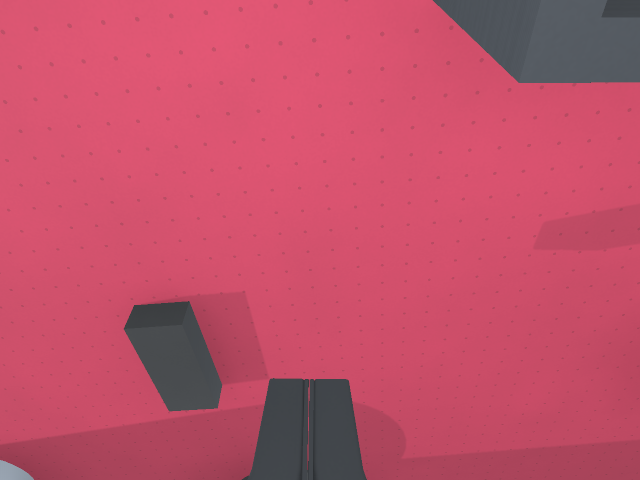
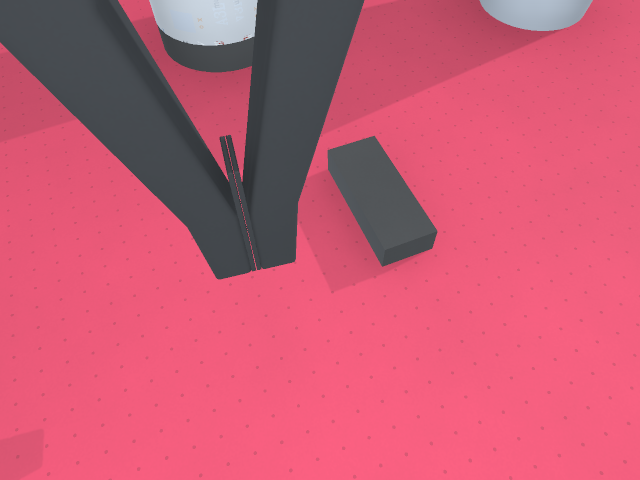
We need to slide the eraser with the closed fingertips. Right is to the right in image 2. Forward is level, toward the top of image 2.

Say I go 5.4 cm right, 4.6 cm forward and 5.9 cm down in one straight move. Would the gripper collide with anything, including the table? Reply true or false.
true
